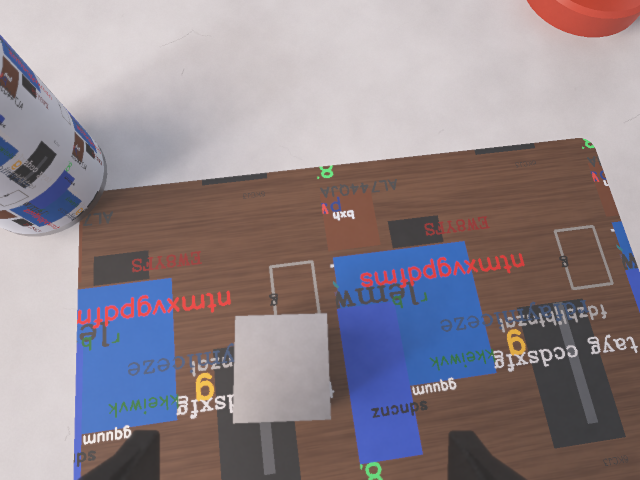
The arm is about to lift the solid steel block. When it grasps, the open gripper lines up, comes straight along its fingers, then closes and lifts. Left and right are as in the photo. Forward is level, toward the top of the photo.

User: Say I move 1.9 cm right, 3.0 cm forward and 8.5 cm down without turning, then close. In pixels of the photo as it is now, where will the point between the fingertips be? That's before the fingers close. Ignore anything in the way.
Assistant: (346, 361)

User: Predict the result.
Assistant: A finger hits the solid steel block on the way in.

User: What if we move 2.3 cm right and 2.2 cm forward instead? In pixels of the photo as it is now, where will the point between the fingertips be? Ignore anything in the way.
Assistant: (381, 379)

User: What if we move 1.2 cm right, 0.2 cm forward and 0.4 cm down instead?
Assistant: (347, 450)

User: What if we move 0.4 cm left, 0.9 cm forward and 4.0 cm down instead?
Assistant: (293, 416)
